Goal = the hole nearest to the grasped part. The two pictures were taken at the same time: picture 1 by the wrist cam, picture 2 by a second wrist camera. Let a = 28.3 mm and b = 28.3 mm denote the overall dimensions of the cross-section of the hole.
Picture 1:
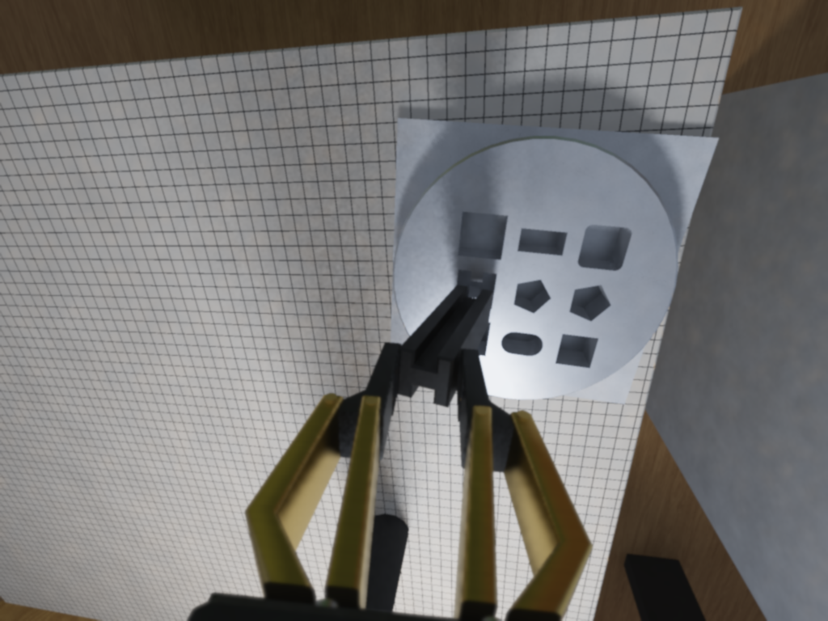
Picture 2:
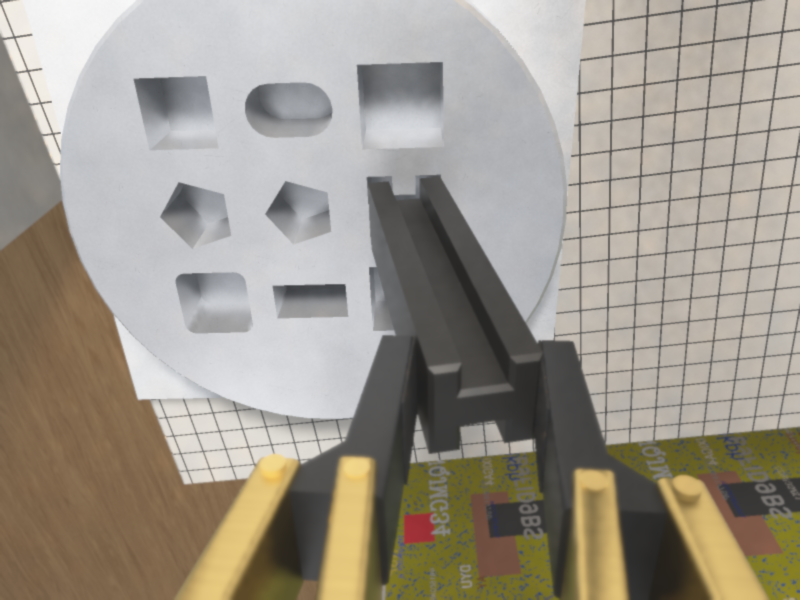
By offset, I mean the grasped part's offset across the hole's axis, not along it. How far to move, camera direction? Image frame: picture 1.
5.7 mm toward the camera.
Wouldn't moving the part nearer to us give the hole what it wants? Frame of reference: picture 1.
Yes
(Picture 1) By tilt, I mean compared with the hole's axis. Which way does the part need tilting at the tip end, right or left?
Left
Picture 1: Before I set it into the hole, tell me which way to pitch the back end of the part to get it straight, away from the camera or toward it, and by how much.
Away from the camera by 2°
